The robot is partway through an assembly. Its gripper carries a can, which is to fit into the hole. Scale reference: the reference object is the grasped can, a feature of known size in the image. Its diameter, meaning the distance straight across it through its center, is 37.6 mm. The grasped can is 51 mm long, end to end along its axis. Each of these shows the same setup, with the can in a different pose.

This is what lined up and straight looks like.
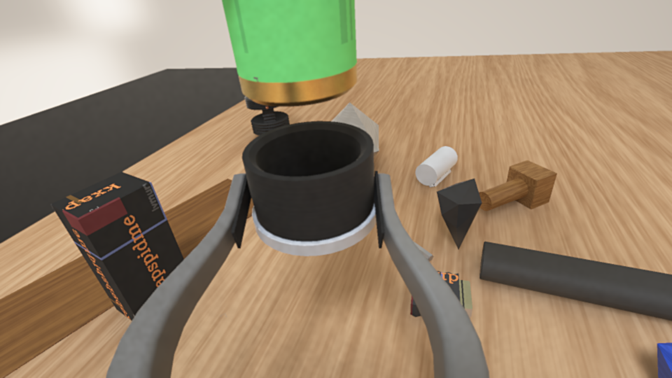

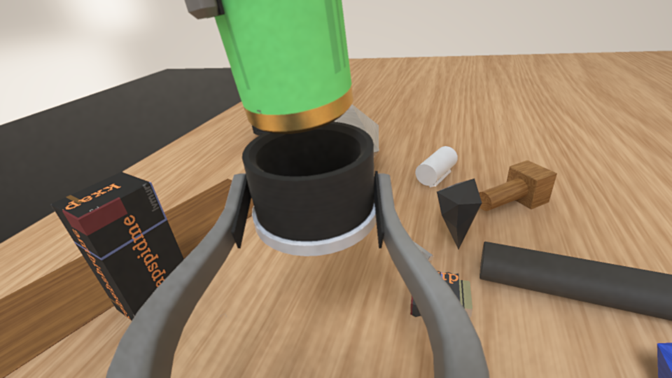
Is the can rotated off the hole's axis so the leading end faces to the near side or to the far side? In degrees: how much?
Far side, 3°
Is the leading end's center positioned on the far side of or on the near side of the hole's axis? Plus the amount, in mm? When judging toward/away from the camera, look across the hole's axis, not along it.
Far side, 3.9 mm
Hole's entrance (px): (308, 146)
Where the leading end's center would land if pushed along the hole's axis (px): (305, 141)
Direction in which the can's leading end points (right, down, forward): [0.14, 0.79, 0.60]
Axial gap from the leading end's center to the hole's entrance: 12.2 mm

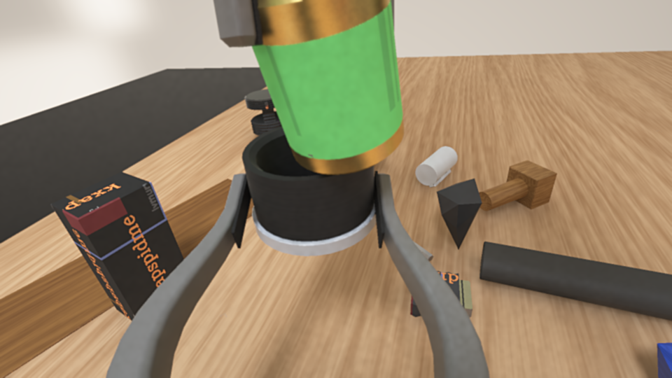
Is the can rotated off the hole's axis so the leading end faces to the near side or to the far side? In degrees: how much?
Far side, 9°
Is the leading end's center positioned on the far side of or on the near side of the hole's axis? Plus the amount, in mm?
Near side, 8.6 mm
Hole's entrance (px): (308, 146)
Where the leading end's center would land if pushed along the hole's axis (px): (348, 153)
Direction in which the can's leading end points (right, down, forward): [0.22, 0.72, 0.66]
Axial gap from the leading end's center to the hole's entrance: 4.5 mm

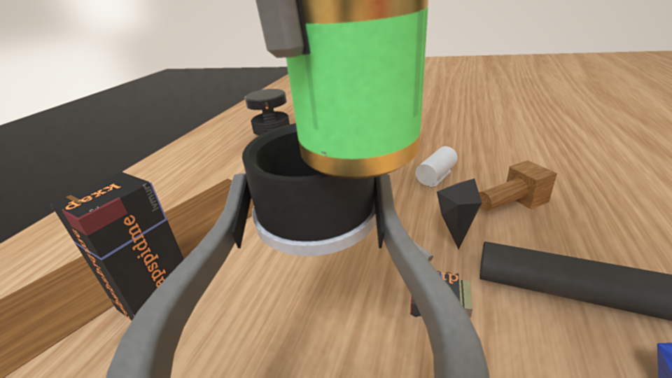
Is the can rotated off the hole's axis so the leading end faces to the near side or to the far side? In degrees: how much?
Far side, 1°
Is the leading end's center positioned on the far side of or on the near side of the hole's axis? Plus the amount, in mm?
Near side, 14.6 mm
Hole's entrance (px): (308, 146)
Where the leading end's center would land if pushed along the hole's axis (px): (359, 161)
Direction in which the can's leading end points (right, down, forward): [0.08, 0.83, 0.56]
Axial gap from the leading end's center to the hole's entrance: 3.8 mm

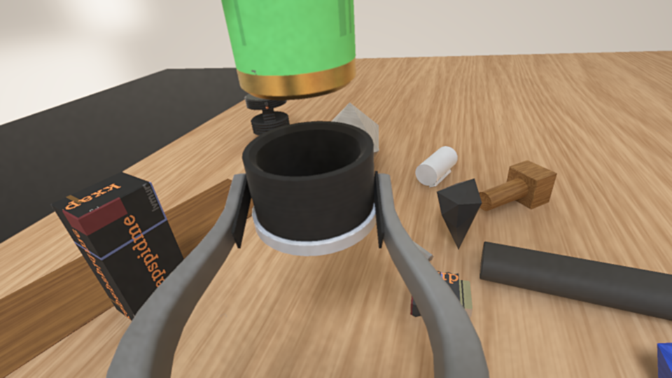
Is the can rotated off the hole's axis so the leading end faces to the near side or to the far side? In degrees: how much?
0°
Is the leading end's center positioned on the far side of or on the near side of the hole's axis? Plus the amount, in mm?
Far side, 0.3 mm
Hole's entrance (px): (308, 146)
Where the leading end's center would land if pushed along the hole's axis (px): (307, 145)
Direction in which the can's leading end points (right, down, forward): [0.07, 0.83, 0.55]
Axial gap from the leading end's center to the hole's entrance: 22.9 mm

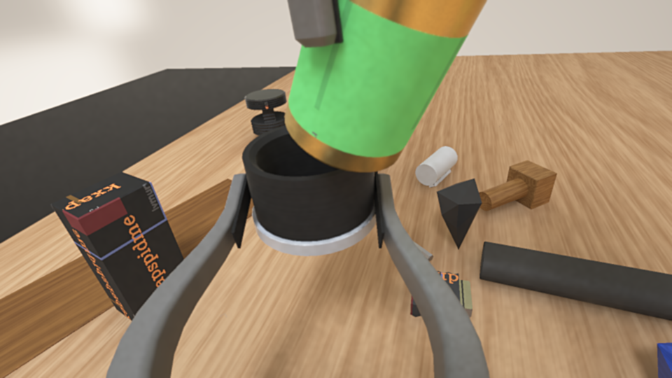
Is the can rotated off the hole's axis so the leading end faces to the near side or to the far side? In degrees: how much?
Far side, 13°
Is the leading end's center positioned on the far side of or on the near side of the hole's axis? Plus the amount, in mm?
Near side, 14.6 mm
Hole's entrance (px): (308, 146)
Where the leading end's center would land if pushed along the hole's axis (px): (344, 162)
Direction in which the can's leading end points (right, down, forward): [-0.30, 0.69, 0.66]
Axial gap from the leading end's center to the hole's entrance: 9.7 mm
